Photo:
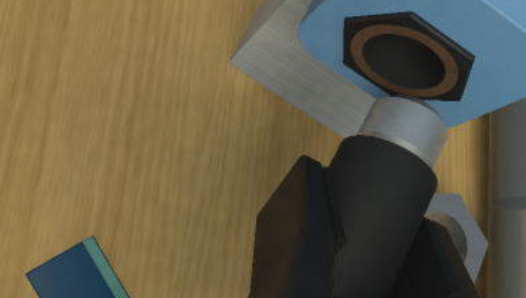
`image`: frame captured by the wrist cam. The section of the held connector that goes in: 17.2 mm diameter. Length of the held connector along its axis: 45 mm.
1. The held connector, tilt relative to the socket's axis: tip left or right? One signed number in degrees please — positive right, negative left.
3

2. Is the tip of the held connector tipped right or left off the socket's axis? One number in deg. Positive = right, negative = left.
3

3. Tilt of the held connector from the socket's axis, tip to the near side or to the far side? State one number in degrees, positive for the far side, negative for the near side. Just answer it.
0

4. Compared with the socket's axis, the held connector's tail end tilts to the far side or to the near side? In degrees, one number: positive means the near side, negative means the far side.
0

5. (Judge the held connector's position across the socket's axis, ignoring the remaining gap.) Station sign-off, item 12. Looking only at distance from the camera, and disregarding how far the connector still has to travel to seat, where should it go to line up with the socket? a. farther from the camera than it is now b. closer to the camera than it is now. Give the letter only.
b

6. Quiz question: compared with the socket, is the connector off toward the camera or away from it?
Away from it

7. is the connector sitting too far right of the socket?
yes

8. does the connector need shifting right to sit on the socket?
no
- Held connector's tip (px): (413, 112)
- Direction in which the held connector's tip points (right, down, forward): [0.46, -0.82, 0.34]
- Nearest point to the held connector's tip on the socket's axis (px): (393, 84)
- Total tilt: 3°
